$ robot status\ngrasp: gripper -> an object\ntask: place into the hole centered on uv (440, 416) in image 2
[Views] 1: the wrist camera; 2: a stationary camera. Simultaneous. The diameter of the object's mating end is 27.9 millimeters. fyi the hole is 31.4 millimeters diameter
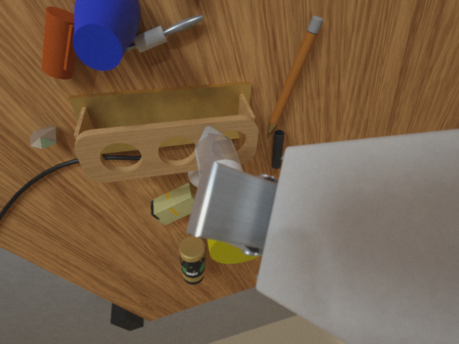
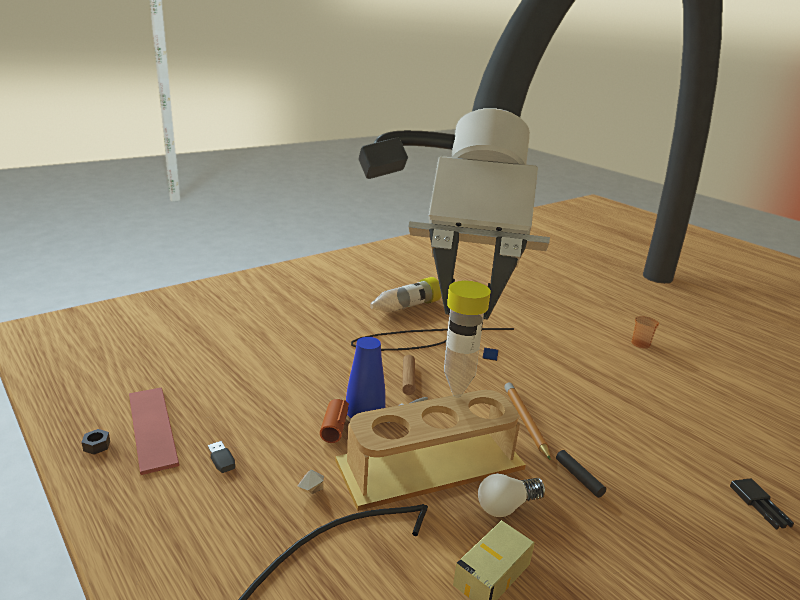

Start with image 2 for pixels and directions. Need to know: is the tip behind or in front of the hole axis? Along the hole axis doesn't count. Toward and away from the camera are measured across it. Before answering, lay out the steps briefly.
Image 2: tip at [457, 395], hole at [440, 416]
Image 1: tip at [208, 129], hole at [177, 151]
Let g be the gap along the axis, d the offset away from image 2's camera, and s the offset to the right in image 2
s ≈ 11.9 mm
In image 2 it looks 20.3 mm out along the axis: 0.8 g + 0.59 d - 0.01 s = 20.3
In image 1 it looks -13.8 mm out along the axis: 0.64 g - 0.65 d + 0.4 s = -13.8
Solving: g = 2.6 mm, d = 31.1 mm
=> behind
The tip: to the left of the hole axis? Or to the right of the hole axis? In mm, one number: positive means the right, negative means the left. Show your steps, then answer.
Tip at [457, 395], hole at [440, 416]
Gap along the axis ≈ 2.6 mm
Pushed straight in, it lands at [456, 397]
Its miss has a component of 13.9 px to the right
Scale that way ≈ 1.17 px/mm
Offset = 13.9 / 1.17 = 11.9 mm
=> 11.9
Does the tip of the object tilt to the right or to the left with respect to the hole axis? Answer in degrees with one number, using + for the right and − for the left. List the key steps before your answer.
Tip at [457, 395]
50 mm back along its center line: [462, 346]
If it were straight, that would be at [463, 346]
The difference has a component of 0.6 px to the left
At about 1.19 px/mm, that's 0.6 / 1.19 = 0.5 mm
Its tail end leans asin(0.5 / 50) = 1° that way, so its tip points to the right
=> 1
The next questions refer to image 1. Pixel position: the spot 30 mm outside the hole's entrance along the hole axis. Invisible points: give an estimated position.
[181, 177]
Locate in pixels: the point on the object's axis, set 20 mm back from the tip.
[213, 145]
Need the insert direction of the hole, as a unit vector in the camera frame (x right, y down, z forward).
[-0.21, -0.70, 0.68]
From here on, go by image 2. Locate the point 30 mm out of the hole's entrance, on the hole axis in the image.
[443, 387]
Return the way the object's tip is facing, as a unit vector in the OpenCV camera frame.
[-0.06, 0.90, 0.44]
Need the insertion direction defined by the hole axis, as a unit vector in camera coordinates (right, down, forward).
[-0.07, 0.90, 0.44]
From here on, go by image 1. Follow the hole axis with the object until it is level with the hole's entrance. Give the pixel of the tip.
[208, 127]
